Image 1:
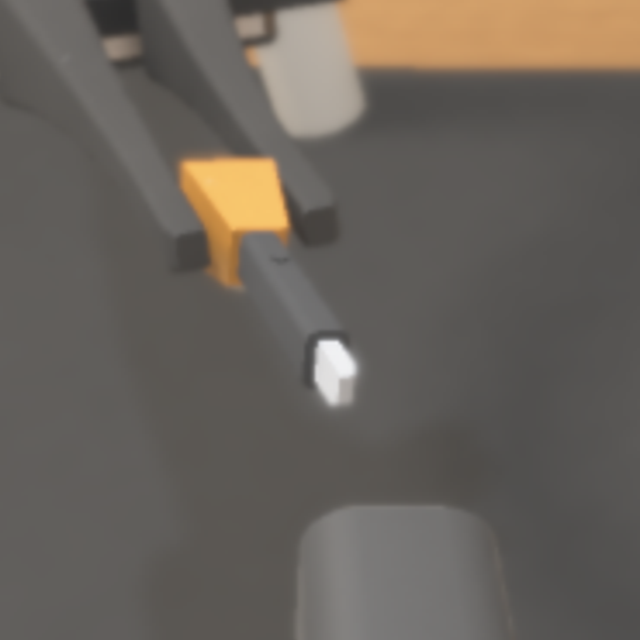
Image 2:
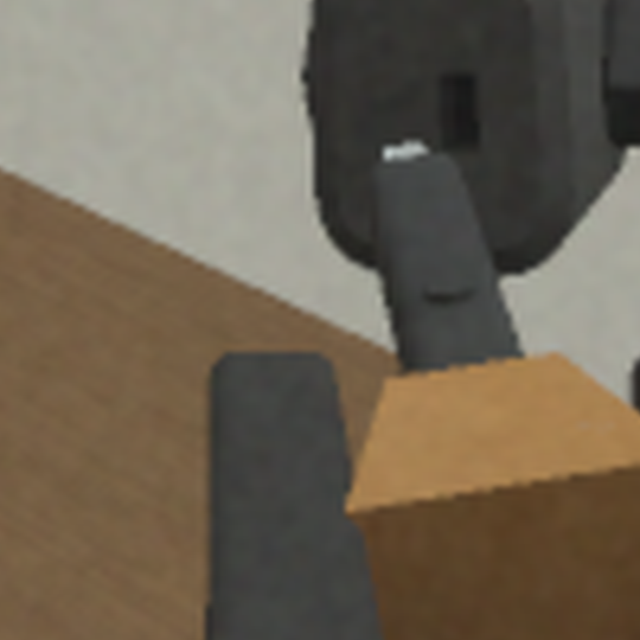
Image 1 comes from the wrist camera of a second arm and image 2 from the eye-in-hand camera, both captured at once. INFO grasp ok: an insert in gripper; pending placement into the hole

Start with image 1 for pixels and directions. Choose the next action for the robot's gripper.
Tilt the insert's rear end 16° right and 11° to the near side, pivoting on its tip. Roll it 6° clockwise, as seen from its rear end. Move the insert 1 mm right and 1 mm to the near side. Then slide it straight in.
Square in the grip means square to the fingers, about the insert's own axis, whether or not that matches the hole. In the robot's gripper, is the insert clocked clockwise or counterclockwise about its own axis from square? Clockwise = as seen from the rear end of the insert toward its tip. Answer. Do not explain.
counterclockwise
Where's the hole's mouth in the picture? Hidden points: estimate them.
(374, 570)
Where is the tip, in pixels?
(345, 390)
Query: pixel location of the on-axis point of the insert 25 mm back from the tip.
(279, 288)
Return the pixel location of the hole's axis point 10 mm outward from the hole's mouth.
(365, 487)
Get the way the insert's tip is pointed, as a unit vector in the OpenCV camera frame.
[0.24, 0.37, -0.90]
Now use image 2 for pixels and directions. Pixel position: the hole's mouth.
(458, 111)
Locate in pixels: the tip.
(406, 179)
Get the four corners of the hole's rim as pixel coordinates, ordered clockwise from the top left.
(437, 72), (476, 72), (479, 151), (441, 151)
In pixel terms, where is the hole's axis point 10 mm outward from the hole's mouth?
(434, 126)
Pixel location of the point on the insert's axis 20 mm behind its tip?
(447, 323)
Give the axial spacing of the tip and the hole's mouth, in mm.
25
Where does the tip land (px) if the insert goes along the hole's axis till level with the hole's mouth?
(471, 135)
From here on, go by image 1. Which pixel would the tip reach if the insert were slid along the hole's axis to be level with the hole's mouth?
(365, 581)
